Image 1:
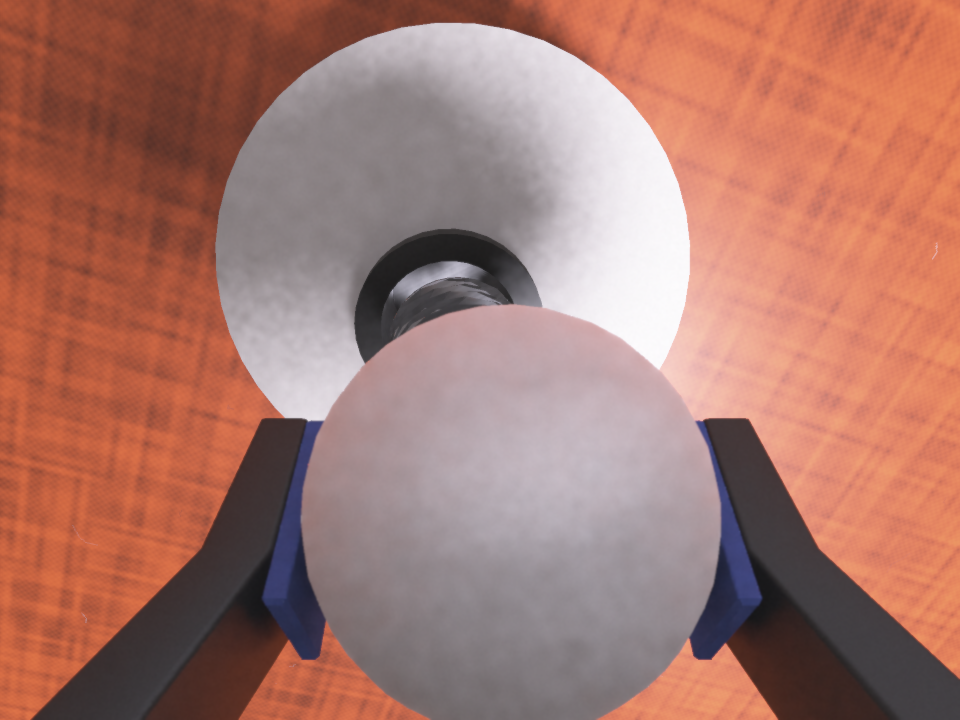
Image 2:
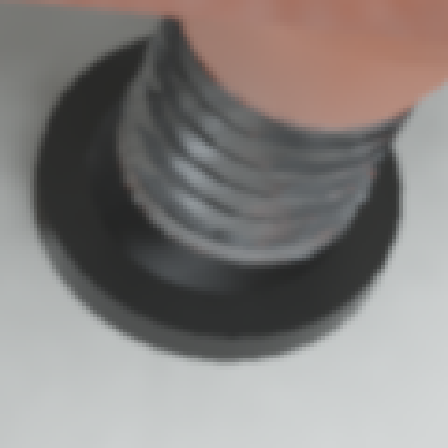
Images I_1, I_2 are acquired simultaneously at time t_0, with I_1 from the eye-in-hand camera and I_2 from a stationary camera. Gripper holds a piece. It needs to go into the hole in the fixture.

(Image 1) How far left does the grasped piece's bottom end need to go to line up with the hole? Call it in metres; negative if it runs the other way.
+0.0009

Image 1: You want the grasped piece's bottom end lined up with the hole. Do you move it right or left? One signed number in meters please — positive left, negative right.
+0.0009

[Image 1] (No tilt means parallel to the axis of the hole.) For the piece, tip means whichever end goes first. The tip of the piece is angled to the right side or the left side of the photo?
It is angled to the left side.

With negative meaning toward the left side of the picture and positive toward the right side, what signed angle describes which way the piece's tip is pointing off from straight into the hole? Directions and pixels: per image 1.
-6°

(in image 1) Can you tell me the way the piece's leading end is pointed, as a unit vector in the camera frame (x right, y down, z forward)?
[-0.15, -0.37, 0.92]

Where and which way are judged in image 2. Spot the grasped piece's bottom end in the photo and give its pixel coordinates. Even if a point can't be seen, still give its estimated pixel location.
(236, 161)

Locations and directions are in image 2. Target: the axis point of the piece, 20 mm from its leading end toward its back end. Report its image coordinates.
(294, 46)

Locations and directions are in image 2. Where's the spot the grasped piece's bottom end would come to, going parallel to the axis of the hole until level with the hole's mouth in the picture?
(228, 184)

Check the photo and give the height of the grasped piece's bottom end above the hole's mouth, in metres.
0.0044 m

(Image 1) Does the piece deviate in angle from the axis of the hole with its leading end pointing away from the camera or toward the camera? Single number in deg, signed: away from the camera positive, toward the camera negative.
+1

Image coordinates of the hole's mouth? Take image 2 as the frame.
(220, 178)

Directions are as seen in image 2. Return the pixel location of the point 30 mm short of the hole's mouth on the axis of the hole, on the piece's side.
(273, 4)

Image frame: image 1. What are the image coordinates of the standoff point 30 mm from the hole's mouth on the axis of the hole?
(449, 395)

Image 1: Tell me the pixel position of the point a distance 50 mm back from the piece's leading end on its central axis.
(501, 483)

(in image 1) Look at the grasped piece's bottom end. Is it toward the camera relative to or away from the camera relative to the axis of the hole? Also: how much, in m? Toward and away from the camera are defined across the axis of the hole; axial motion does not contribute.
Away, 0.0006 m

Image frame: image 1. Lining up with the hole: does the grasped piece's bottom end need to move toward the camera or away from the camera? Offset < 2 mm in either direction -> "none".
none

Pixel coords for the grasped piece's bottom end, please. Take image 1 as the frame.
(454, 339)

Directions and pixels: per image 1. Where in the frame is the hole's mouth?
(450, 328)

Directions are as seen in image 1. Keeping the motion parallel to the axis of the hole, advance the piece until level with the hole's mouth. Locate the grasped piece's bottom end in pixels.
(454, 331)

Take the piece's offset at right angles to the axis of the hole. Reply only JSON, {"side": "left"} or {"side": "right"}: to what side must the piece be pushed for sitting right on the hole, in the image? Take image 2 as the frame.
{"side": "left"}

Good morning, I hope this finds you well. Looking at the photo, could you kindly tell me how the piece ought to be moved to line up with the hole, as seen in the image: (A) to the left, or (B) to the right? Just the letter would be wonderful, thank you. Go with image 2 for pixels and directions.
A

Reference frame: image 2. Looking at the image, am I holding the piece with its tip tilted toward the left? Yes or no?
Yes

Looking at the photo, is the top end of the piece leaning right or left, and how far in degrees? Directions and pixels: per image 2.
Right, 6°

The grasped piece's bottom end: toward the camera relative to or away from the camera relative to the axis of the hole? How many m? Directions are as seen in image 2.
Toward, 0.0004 m
